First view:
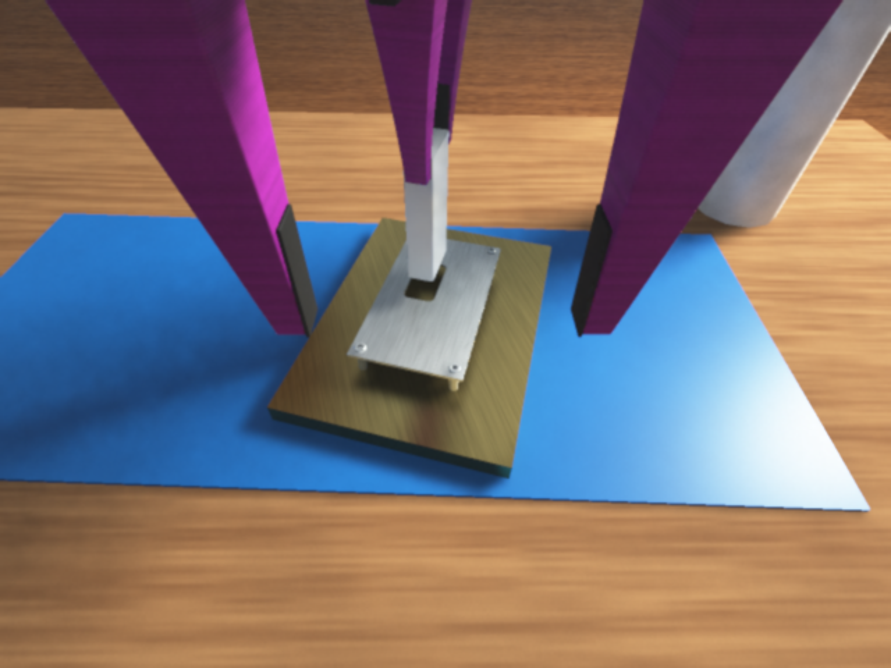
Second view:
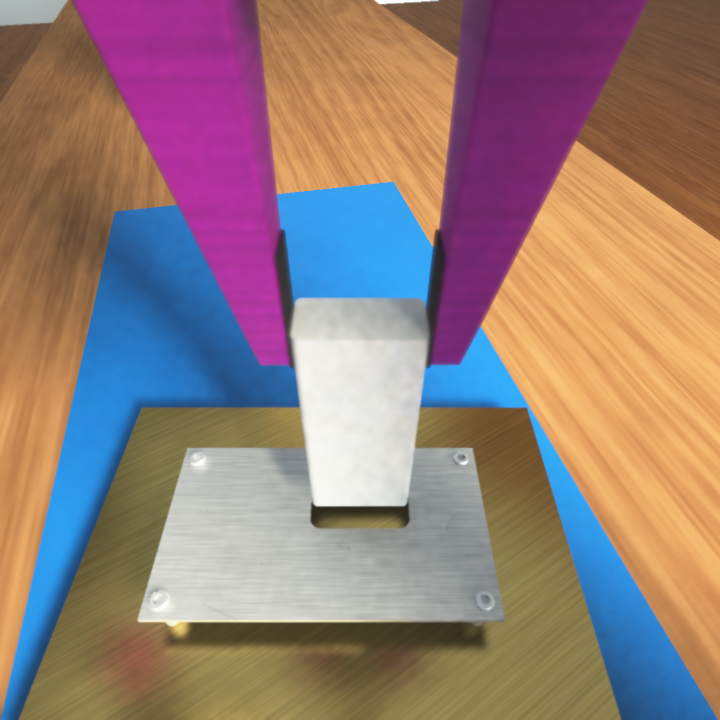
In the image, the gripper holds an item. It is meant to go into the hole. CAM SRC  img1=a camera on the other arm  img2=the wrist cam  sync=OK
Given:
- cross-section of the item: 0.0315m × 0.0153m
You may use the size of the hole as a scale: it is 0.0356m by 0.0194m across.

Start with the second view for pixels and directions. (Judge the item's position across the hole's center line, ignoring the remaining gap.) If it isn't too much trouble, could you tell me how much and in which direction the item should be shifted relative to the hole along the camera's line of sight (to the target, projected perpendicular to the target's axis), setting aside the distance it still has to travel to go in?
1.4 mm away from the camera

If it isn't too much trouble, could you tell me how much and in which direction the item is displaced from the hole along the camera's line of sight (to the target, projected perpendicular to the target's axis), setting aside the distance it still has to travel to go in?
1.4 mm toward the camera

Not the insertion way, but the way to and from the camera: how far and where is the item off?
1.4 mm too close to the camera
